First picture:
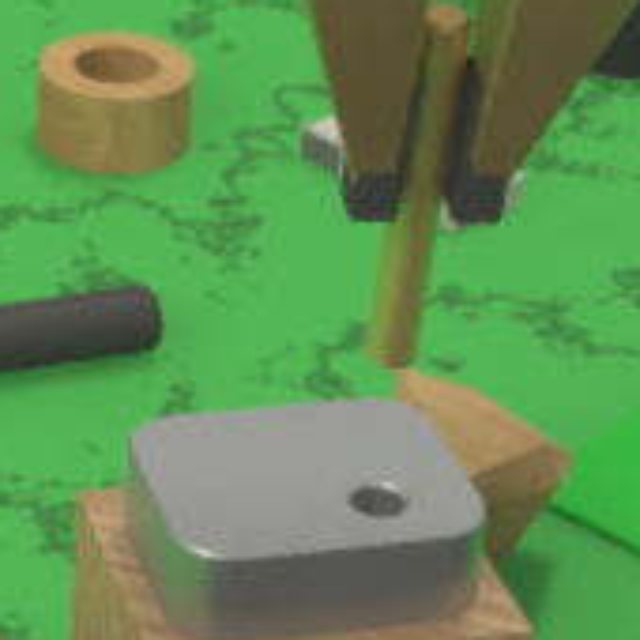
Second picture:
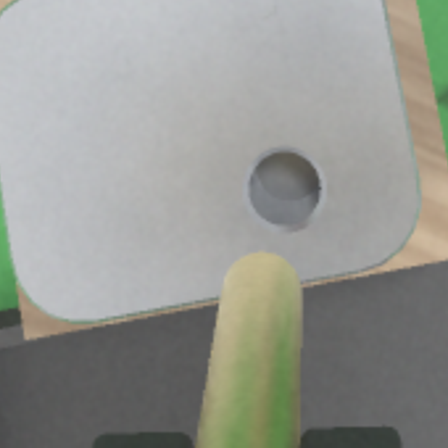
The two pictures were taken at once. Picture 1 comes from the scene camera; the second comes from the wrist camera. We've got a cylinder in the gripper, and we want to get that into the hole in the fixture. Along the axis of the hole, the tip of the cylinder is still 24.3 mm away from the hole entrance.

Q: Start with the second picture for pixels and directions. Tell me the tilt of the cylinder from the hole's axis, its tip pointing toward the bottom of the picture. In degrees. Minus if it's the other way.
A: -7

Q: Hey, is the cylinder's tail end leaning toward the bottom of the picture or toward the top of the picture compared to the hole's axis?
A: Down

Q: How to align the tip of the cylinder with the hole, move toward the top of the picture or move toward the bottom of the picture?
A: Up

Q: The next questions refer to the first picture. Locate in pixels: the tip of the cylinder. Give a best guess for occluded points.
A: [390, 358]

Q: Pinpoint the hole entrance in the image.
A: [378, 498]

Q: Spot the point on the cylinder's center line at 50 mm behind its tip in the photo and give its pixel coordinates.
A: [442, 38]

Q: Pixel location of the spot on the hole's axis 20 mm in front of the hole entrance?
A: [389, 372]

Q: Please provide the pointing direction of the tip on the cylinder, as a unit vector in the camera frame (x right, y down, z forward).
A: [-0.05, 0.85, 0.53]

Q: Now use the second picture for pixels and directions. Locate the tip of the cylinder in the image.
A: [262, 288]

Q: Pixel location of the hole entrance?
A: [284, 189]

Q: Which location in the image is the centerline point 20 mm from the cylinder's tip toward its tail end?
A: [251, 407]

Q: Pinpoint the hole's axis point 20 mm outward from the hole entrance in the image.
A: [273, 235]

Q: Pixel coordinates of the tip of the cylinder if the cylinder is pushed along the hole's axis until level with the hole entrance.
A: [277, 222]

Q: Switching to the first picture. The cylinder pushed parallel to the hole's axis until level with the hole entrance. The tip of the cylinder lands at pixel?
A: [376, 512]

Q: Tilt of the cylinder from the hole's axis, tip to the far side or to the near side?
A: Far side

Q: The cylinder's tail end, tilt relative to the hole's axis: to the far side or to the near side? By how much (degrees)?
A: Near side, 7°
